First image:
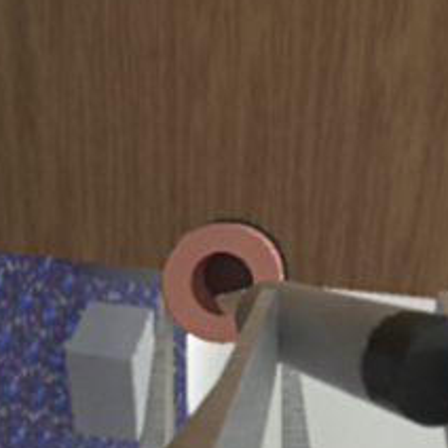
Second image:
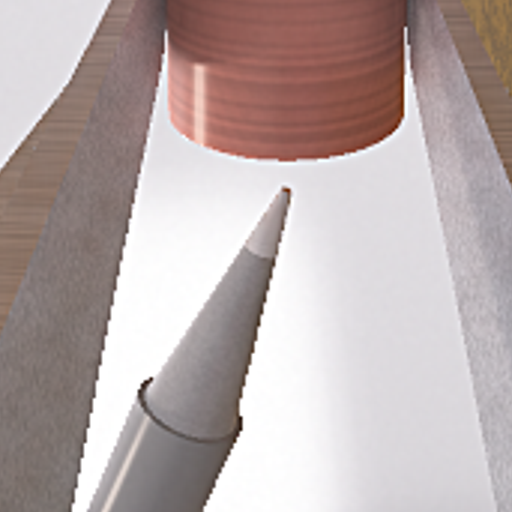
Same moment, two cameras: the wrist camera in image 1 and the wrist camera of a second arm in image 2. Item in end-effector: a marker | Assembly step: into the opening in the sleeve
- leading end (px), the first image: [218, 299]
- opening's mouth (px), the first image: [221, 283]
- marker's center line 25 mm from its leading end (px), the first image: [254, 311]
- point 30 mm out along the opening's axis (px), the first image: [211, 292]
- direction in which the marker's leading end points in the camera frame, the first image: [-0.42, 0.00, 0.91]
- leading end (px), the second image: [286, 189]
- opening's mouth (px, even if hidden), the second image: [286, 113]
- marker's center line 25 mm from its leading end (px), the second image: [216, 349]
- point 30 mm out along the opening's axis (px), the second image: [285, 322]
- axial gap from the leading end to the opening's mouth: 8.9 mm
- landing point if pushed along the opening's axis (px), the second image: [287, 123]
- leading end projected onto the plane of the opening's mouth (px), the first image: [220, 296]
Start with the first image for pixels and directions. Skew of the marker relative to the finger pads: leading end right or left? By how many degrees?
25.6° left
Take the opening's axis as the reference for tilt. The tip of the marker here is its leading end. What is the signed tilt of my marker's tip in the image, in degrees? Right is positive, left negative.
-21.0°
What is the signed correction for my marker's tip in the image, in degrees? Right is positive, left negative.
21.0°
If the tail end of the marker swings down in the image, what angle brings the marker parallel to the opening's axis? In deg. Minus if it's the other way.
-1.4
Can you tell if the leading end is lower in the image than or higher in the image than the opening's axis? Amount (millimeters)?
3.0 mm lower
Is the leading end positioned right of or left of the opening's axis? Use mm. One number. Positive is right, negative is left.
-0.2
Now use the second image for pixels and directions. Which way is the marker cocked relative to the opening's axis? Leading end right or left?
right
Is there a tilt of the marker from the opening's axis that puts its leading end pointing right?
yes
